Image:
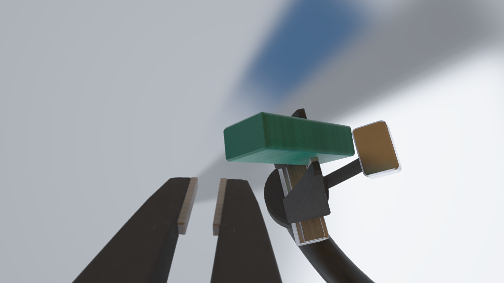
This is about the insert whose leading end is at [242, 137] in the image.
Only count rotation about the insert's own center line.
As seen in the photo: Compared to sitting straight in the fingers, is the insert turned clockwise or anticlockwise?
clockwise
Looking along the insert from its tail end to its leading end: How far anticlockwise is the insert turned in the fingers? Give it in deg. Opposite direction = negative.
8
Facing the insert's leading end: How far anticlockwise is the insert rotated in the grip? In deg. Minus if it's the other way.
-8
